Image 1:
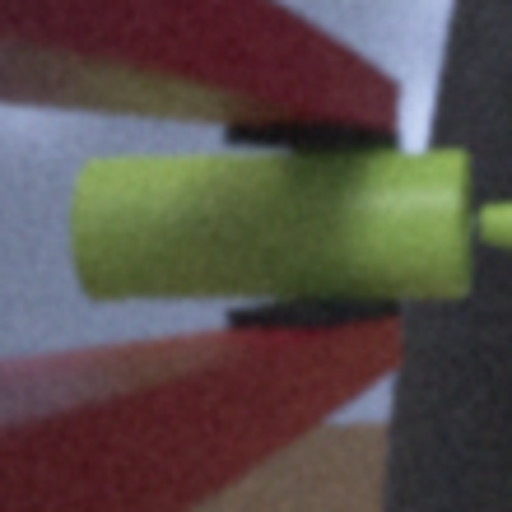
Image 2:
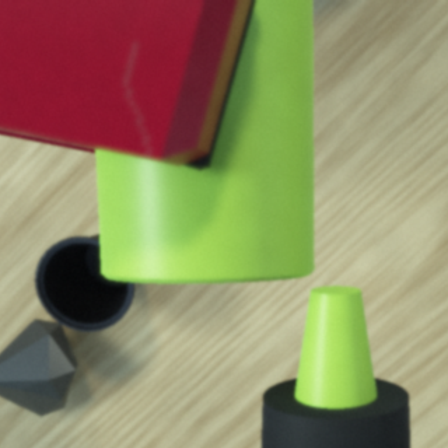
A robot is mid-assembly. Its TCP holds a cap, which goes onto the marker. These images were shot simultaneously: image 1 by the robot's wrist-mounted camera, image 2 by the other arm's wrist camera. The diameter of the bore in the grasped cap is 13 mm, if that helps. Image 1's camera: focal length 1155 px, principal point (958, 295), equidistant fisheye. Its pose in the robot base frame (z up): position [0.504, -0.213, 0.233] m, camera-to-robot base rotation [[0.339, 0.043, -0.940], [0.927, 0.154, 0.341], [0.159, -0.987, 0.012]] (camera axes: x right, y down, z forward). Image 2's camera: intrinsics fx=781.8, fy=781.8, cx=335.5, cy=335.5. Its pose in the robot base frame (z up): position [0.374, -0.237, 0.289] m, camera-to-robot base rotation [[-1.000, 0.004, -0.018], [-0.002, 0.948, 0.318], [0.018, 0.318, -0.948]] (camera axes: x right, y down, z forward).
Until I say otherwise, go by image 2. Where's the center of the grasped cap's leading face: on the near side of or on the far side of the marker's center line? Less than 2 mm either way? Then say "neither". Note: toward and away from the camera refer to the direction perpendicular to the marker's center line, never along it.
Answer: neither
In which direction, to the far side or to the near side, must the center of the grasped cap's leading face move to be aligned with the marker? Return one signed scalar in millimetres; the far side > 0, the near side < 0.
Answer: -0.8
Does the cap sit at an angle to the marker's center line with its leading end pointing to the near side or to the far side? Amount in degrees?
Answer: Near side, 4 deg
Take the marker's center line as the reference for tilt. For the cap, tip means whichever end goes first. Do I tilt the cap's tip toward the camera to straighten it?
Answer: No.
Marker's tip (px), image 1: (482, 224)
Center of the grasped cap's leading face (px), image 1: (466, 223)
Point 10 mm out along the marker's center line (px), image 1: (395, 217)
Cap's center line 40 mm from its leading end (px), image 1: (110, 229)
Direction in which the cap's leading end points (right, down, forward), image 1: [0.94, -0.01, 0.34]
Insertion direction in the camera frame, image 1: [0.94, 0.07, 0.34]
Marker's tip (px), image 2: (336, 290)
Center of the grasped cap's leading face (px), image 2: (210, 274)
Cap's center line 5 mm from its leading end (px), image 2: (208, 204)
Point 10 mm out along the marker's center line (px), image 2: (336, 148)
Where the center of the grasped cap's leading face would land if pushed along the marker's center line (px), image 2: (211, 290)
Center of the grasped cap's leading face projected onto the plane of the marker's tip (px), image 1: (476, 224)
